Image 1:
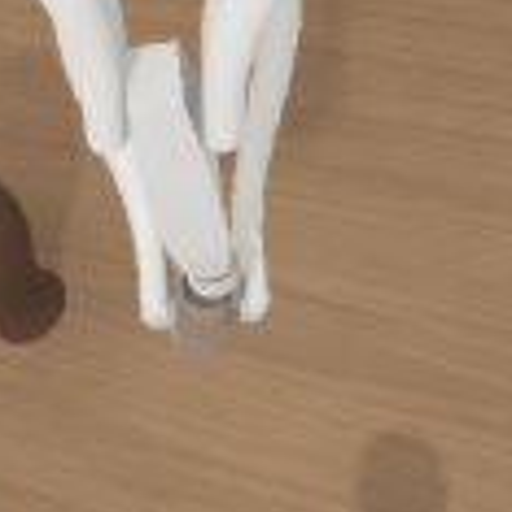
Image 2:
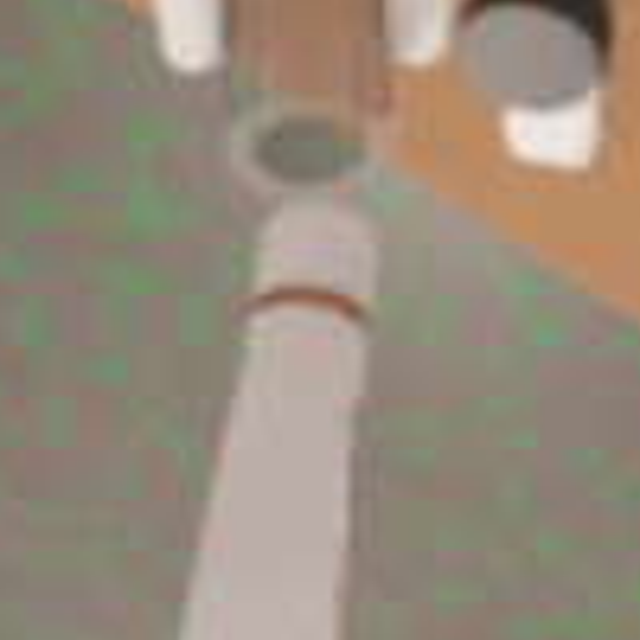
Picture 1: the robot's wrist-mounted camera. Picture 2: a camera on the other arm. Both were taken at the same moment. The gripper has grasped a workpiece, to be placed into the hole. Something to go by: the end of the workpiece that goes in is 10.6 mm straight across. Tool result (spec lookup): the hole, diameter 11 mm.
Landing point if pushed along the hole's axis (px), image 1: [212, 291]
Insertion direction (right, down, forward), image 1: [0.00, 0.55, 0.83]
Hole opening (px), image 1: [207, 284]

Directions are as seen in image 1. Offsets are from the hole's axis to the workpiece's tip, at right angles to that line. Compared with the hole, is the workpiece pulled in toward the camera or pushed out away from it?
Pulled in

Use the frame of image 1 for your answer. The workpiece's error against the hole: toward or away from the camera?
Toward
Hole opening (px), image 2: [309, 151]

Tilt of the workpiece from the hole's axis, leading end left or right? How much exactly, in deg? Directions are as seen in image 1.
8° right

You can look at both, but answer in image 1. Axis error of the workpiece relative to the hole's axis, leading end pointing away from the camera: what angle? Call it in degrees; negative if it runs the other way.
5

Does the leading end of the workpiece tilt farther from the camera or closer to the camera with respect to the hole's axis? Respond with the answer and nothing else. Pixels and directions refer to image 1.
Farther
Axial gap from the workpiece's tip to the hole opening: 8.4 mm
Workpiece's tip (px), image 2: [321, 232]
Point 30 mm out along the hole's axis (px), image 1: [210, 216]
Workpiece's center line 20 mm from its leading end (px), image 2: [293, 431]
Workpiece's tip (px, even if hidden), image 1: [213, 274]

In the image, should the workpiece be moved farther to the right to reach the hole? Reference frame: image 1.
No
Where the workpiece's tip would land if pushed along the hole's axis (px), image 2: [319, 161]

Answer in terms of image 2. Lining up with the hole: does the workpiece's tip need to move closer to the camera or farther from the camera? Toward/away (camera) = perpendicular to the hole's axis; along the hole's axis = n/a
Closer
